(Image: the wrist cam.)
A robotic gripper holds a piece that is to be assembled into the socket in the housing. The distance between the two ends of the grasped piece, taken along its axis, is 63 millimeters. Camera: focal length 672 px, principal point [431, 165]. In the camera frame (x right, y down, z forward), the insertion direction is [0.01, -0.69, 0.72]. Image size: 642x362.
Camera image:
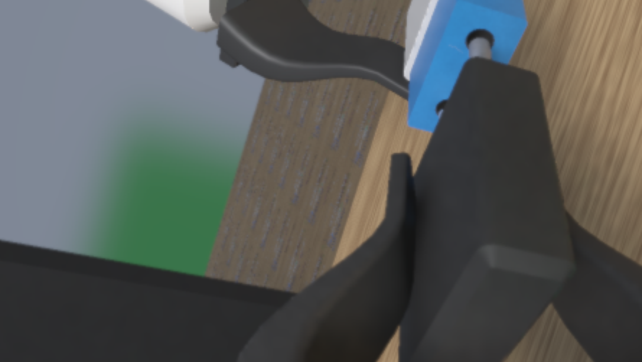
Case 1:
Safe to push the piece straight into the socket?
Yes. It's lined up and straight, so slide it straight in.

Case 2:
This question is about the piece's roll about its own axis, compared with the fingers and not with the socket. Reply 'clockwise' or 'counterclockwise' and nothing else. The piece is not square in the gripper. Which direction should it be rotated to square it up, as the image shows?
counterclockwise

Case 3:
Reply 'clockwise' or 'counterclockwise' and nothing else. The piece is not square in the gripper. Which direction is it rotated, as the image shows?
clockwise

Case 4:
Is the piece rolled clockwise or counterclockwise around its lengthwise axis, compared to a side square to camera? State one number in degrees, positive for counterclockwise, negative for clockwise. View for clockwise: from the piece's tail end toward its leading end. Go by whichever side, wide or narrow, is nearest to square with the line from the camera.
-23
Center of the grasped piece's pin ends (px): [463, 81]
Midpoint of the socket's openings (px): [463, 76]
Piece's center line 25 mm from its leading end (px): [467, 162]
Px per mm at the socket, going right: 4.7
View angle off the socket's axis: 36 degrees
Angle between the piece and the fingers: 6 degrees
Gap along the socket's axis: 1.5 mm
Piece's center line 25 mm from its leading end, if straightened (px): [466, 162]
